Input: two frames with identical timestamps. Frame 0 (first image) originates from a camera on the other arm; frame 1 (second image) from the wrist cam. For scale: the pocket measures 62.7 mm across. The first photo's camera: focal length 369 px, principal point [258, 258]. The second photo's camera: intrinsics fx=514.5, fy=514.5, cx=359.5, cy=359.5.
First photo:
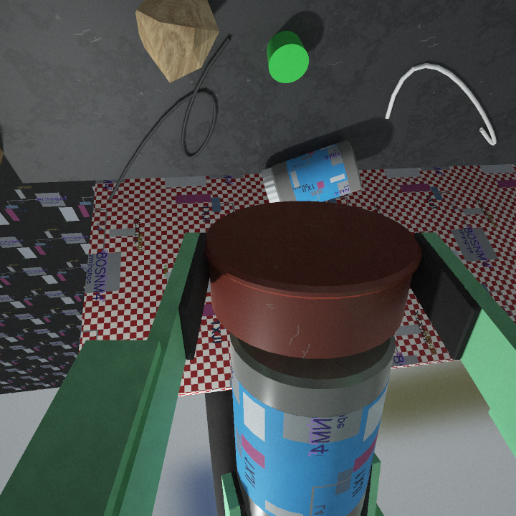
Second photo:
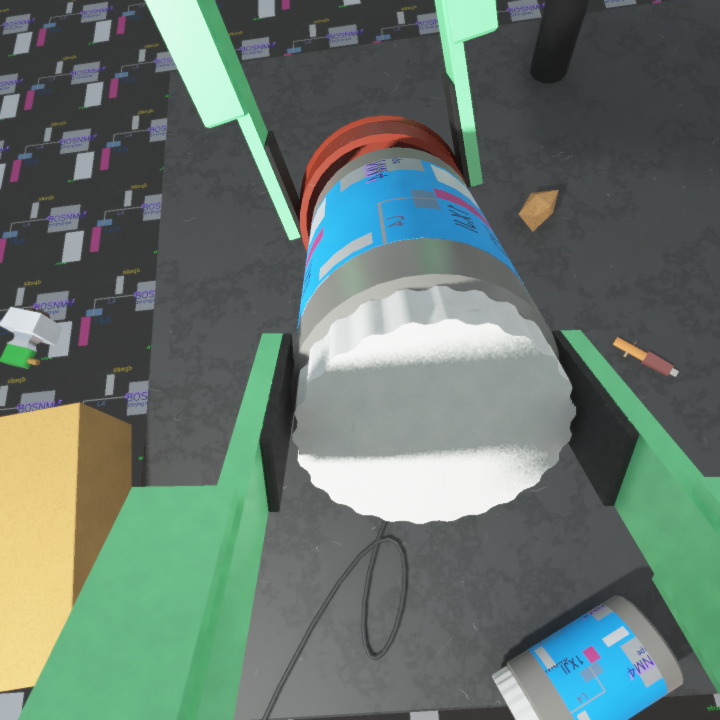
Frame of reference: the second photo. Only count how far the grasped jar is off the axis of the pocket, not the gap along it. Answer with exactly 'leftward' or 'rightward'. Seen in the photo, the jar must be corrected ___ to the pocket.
leftward
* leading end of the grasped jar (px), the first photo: [310, 322]
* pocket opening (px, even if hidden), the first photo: [305, 293]
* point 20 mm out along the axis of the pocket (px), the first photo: [302, 337]
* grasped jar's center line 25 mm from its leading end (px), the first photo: [307, 372]
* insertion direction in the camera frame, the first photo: [-0.01, -0.89, -0.45]
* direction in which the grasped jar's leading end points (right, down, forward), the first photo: [-0.01, -0.89, -0.45]
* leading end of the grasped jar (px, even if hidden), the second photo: [393, 231]
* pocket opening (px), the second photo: [385, 224]
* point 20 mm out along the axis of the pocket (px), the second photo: [389, 246]
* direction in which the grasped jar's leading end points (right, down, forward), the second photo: [-0.02, -0.60, 0.80]
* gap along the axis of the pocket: 11.8 mm
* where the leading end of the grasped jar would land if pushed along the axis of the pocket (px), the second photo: [390, 219]
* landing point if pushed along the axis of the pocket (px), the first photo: [312, 296]
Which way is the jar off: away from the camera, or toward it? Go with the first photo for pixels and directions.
toward
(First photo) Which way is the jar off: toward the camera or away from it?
Toward the camera, 1.1 mm.
